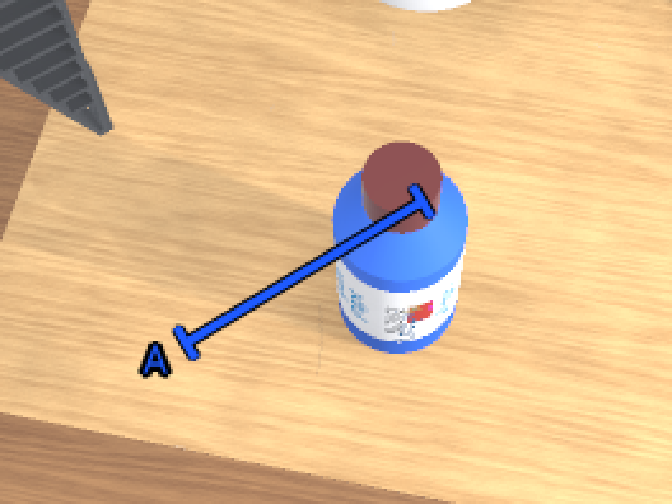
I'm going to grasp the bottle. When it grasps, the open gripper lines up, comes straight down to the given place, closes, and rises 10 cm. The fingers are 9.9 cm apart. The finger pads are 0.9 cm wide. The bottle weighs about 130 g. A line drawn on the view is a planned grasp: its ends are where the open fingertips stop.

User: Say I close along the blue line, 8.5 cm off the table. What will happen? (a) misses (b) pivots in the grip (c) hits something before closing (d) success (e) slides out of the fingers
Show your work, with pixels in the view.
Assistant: Open fingertips: [186, 342] and [421, 201]
Way in: a finger hits the bottle at [420, 156].
Answer: c
